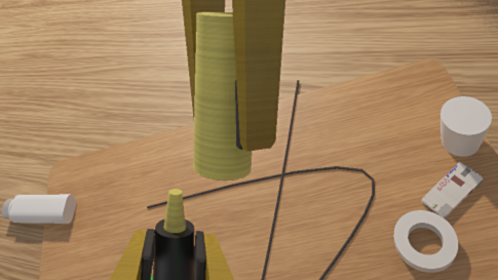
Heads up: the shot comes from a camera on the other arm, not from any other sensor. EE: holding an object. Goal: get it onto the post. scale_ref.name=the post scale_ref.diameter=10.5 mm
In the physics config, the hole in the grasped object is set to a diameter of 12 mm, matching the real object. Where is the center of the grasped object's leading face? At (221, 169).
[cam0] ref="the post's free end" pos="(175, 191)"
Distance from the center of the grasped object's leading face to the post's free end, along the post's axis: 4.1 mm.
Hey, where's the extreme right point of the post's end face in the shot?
(182, 192)
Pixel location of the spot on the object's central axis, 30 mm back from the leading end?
(226, 48)
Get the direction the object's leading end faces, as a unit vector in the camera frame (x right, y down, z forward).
[-0.02, 0.99, 0.17]
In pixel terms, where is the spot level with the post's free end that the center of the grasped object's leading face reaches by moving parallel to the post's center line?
(221, 184)
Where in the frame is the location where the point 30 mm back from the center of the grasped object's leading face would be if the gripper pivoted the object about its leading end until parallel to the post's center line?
(226, 48)
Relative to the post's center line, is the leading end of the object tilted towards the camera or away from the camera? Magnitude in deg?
0°
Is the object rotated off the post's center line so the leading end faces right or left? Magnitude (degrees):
0°
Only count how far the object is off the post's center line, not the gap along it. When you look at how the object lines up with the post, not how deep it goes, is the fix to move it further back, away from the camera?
No
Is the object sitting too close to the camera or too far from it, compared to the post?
Too far
